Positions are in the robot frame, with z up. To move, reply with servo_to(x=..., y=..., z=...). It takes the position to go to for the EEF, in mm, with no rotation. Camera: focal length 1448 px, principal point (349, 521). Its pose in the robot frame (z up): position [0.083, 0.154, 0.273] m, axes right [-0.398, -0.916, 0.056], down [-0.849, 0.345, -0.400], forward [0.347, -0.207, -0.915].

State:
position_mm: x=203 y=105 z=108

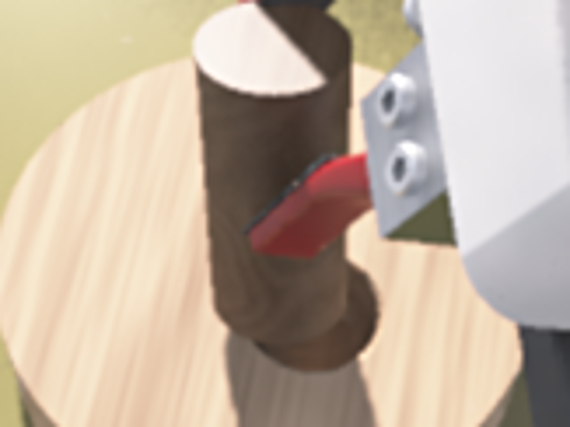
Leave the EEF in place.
servo_to(x=203, y=105, z=108)
